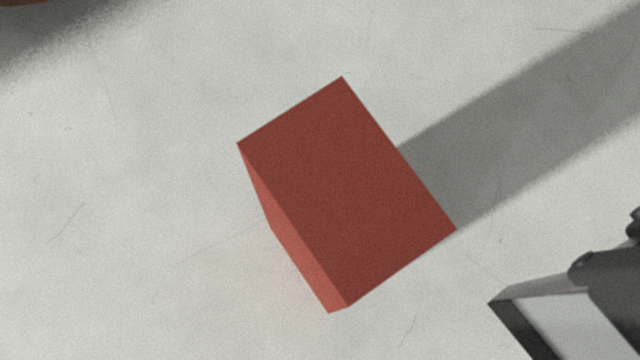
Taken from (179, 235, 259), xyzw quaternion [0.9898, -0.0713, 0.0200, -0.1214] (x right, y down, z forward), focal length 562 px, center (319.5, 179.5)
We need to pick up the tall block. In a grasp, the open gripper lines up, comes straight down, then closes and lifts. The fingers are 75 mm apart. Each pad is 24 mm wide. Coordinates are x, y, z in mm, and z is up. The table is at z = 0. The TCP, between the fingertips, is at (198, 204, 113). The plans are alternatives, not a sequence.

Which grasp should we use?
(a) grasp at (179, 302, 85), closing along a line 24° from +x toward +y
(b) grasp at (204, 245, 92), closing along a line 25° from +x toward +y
(b)

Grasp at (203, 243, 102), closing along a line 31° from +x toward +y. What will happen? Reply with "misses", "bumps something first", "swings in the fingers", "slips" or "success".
success

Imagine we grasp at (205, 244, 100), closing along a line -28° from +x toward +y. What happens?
A finger hits the tall block on the way in.

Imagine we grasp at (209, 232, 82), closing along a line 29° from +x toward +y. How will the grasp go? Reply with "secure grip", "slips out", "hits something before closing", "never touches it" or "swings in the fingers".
slips out
